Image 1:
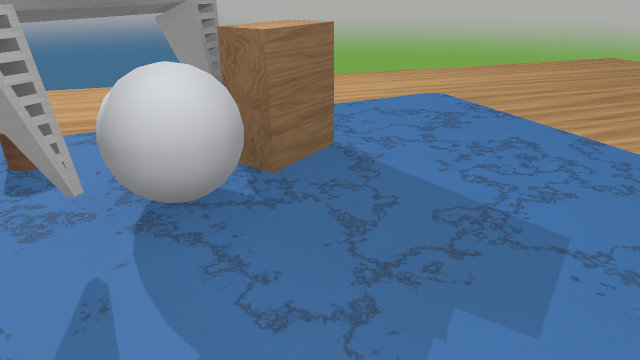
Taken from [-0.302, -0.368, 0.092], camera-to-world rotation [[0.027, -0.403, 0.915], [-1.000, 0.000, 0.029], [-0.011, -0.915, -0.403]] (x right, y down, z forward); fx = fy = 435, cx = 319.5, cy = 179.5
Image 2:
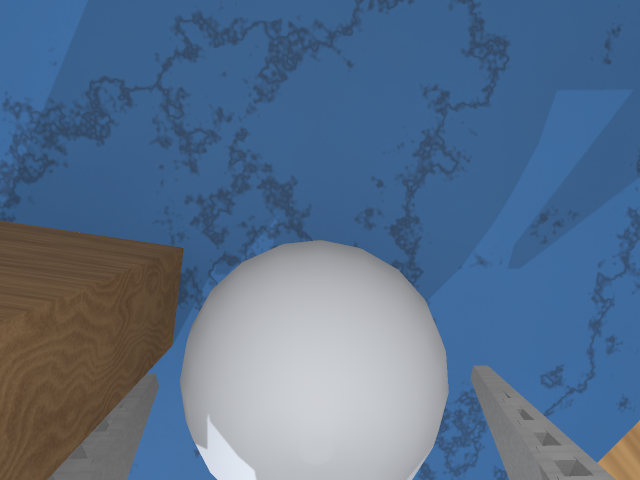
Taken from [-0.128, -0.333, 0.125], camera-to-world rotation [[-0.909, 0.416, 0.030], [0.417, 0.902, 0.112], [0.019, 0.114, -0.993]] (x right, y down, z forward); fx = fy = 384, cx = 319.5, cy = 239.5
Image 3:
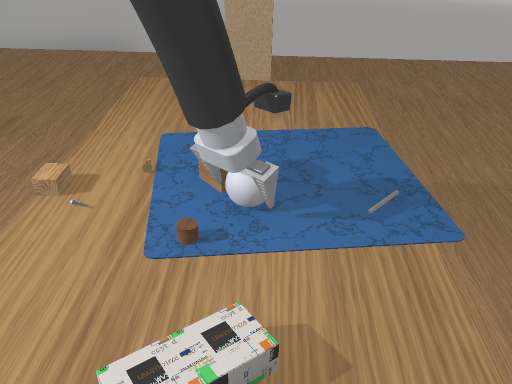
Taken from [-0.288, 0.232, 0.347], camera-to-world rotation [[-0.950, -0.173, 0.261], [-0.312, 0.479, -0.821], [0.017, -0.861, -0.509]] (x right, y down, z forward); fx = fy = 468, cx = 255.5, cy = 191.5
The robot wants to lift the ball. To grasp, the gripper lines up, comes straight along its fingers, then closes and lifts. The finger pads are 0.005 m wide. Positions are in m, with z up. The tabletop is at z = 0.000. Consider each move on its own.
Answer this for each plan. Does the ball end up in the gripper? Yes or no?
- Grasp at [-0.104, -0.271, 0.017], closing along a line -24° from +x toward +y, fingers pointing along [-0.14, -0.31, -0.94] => No
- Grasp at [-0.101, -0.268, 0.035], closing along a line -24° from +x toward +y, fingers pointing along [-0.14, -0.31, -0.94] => No
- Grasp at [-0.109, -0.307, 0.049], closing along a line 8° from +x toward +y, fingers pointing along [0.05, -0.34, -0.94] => No
